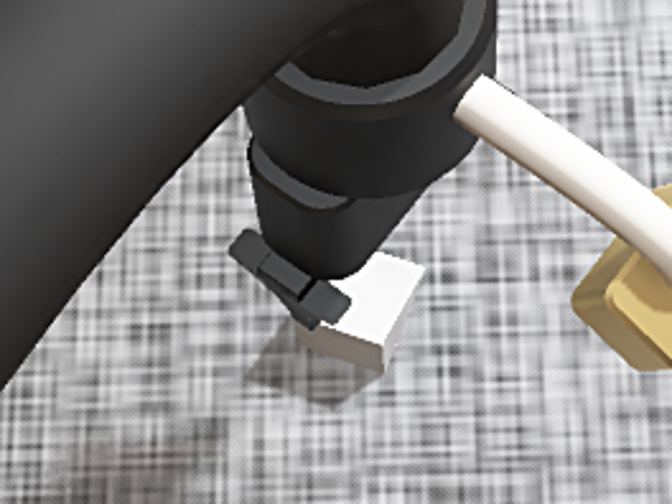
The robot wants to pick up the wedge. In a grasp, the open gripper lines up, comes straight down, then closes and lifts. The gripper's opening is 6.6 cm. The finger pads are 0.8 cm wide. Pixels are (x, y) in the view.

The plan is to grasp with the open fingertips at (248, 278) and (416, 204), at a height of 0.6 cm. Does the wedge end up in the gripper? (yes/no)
no
